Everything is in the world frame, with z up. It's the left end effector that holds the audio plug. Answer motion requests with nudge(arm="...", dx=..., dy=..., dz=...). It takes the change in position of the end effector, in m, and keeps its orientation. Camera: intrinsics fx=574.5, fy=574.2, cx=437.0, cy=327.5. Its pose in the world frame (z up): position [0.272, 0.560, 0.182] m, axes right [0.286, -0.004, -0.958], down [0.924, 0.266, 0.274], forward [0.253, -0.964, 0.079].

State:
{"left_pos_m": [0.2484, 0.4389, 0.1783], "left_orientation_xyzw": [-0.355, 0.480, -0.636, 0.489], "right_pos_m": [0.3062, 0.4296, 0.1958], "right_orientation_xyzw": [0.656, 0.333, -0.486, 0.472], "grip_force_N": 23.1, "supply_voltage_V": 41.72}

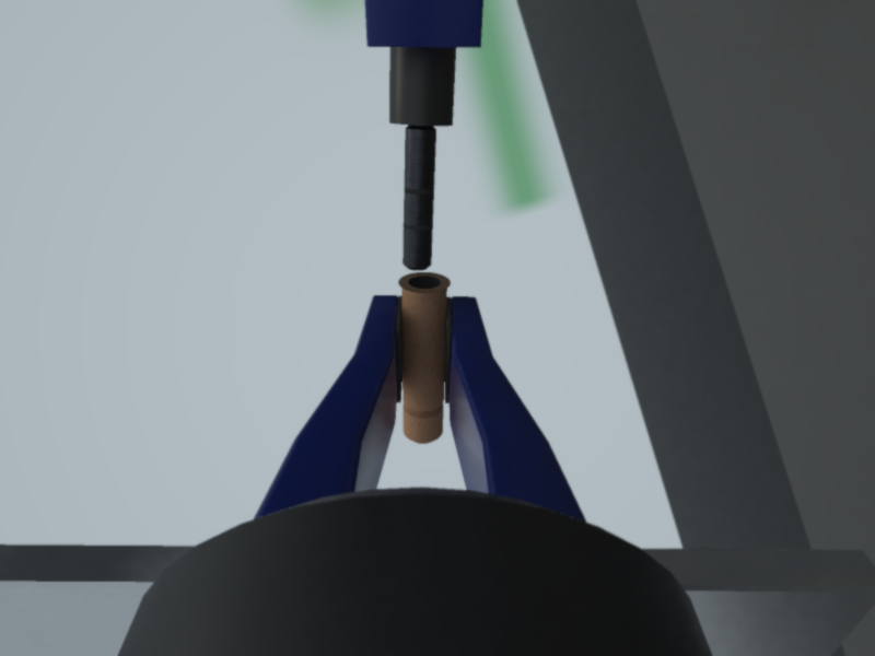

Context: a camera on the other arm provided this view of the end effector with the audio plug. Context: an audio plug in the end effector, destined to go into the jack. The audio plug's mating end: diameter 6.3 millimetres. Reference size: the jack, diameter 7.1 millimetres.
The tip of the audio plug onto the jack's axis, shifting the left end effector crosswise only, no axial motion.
nudge(arm="left", dx=0.0012, dy=0.0030, dz=-0.0015)

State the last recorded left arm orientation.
[-0.355, 0.480, -0.636, 0.489]
